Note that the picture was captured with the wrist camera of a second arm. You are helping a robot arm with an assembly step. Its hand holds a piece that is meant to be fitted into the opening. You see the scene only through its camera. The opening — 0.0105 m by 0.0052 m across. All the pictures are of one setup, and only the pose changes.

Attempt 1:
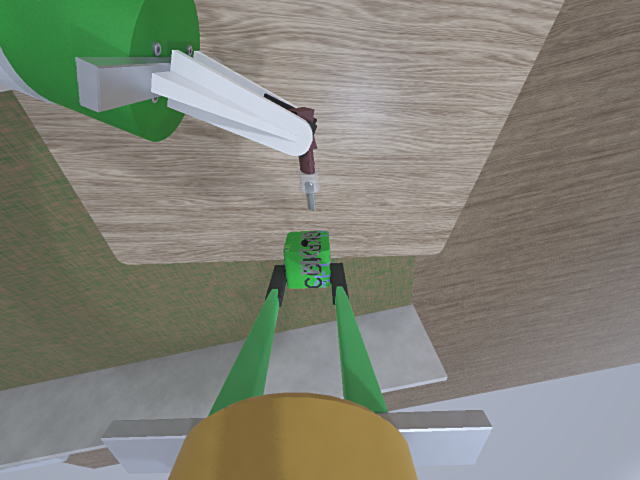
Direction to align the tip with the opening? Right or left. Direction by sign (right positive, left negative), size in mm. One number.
-6.5
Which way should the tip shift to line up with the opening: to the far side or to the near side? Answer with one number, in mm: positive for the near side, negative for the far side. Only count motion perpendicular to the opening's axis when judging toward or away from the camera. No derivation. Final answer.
5.1
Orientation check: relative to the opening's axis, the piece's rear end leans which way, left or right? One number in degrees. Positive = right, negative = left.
-3.1
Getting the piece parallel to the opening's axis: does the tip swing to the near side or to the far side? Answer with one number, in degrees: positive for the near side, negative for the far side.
10.3
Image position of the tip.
(311, 207)
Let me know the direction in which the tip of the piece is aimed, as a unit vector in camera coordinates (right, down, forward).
[0.08, 0.80, 0.60]
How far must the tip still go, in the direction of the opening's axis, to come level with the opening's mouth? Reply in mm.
24.4 mm

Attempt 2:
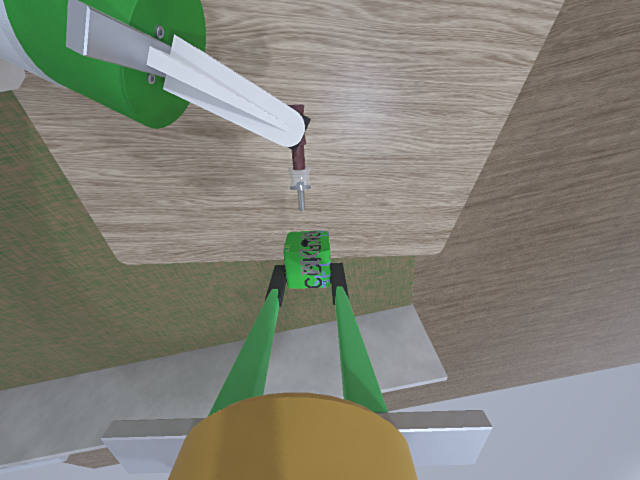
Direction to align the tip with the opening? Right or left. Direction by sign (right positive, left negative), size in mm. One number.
0.0
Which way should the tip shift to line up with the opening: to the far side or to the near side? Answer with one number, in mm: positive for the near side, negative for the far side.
0.0
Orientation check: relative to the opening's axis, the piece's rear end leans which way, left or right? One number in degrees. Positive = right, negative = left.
0.0
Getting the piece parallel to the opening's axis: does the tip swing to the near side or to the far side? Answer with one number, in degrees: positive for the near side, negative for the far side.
0.0
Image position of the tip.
(302, 209)
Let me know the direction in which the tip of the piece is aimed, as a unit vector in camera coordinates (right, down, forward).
[0.04, 0.90, 0.44]
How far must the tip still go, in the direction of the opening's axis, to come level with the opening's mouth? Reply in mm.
25.6 mm

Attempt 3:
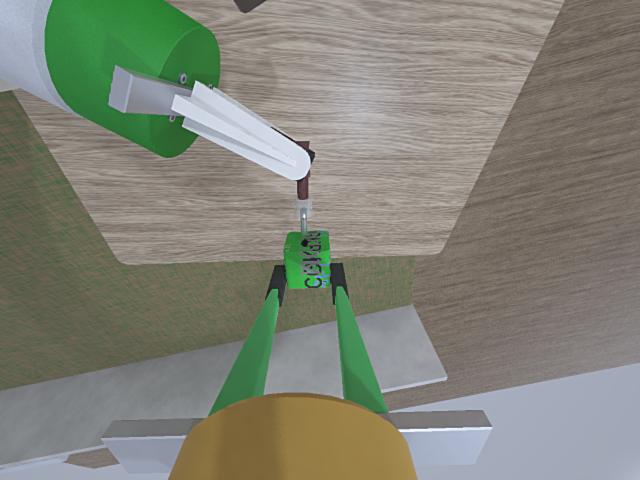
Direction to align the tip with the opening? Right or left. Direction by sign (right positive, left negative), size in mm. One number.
-0.2
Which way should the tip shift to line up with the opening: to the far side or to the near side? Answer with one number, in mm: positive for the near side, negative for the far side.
3.3
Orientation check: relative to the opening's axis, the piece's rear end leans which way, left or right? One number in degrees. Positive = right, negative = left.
2.1
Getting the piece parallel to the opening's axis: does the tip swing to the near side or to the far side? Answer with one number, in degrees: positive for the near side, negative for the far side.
-0.9
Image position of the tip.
(304, 233)
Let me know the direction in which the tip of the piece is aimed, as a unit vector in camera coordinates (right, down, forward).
[0.00, 0.90, 0.43]
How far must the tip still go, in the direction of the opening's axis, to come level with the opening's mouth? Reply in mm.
6.1 mm

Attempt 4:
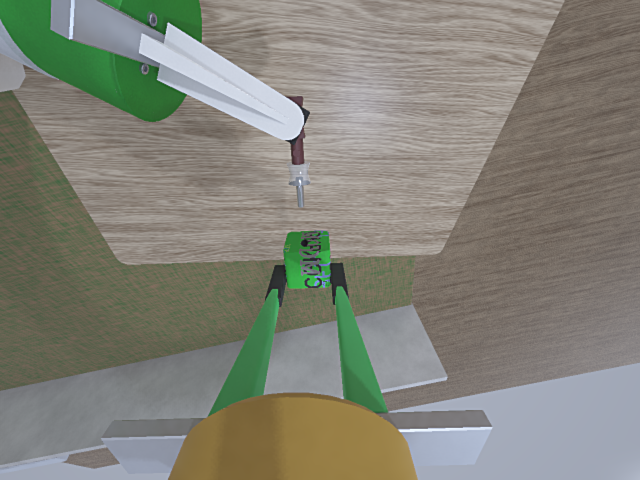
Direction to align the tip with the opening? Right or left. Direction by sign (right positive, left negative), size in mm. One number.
0.5
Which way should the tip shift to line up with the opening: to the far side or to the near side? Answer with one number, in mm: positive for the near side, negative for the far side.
-2.9
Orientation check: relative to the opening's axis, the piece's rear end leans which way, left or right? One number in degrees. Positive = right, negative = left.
0.1
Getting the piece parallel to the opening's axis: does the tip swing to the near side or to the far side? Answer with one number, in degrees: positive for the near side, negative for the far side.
-0.1
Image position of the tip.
(301, 205)
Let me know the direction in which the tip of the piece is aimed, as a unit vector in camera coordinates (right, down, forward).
[0.03, 0.90, 0.44]
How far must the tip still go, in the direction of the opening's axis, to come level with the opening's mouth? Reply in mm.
29.3 mm

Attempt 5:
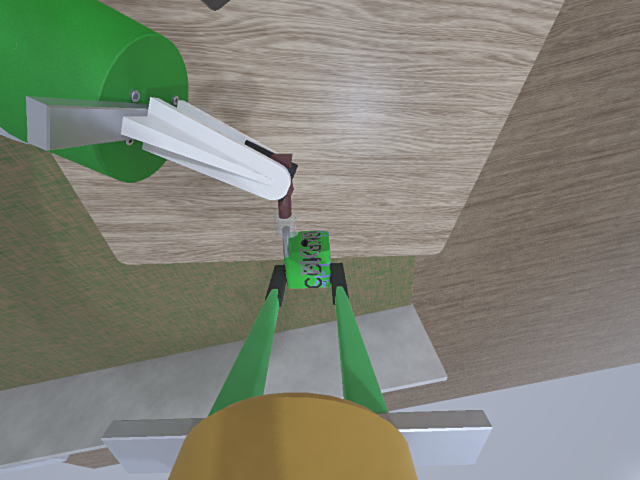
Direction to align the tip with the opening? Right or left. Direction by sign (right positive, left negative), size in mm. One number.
12.4
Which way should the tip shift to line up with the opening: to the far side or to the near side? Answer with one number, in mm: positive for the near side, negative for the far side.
-16.7
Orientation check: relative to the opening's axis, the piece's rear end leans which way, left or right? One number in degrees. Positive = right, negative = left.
2.8
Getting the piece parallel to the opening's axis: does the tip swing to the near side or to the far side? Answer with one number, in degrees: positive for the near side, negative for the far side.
-1.3
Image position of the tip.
(287, 254)
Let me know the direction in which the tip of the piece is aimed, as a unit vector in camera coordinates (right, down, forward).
[-0.01, 0.91, 0.42]
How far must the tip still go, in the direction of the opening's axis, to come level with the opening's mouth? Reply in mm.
1.4 mm

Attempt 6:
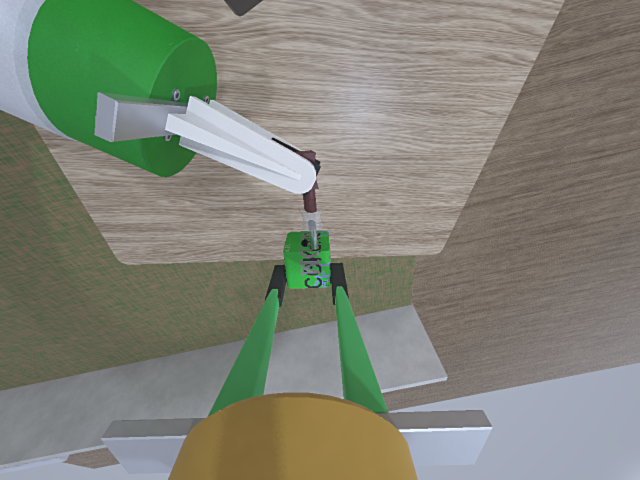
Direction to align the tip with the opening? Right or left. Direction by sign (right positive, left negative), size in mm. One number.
-6.6
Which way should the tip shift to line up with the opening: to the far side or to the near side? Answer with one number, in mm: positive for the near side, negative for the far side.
-8.7
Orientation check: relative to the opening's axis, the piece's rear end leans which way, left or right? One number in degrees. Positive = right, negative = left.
-2.4
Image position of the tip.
(314, 246)
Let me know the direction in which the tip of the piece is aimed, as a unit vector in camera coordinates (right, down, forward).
[0.08, 0.89, 0.44]
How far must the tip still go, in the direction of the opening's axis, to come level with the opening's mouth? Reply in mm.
1.4 mm

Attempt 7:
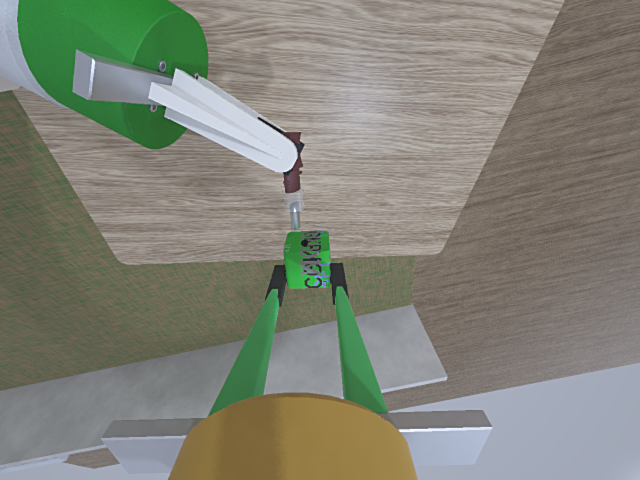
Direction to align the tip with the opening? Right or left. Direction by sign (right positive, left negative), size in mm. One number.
5.1
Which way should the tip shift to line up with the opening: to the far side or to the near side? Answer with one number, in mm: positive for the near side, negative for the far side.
1.5
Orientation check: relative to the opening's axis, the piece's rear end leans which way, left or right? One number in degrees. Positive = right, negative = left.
0.1
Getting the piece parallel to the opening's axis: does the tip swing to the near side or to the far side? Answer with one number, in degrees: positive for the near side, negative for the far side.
0.6
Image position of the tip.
(296, 227)
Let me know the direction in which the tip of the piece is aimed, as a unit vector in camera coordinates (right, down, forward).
[0.03, 0.89, 0.45]
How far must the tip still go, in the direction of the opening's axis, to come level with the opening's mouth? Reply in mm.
11.6 mm
